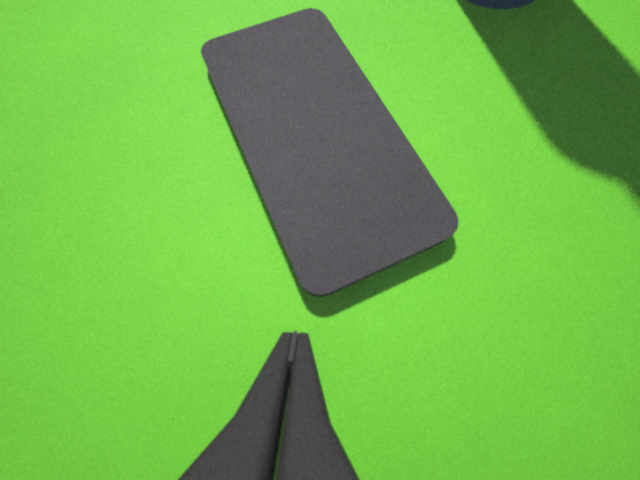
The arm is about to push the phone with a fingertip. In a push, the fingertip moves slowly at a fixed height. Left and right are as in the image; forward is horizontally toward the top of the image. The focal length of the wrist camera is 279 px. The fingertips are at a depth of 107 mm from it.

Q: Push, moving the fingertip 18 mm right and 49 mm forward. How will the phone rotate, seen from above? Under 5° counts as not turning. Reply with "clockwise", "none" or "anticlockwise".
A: anticlockwise

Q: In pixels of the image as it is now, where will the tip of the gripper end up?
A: (339, 224)

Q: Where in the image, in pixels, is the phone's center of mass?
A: (314, 130)

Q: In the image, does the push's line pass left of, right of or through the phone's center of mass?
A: Right of it
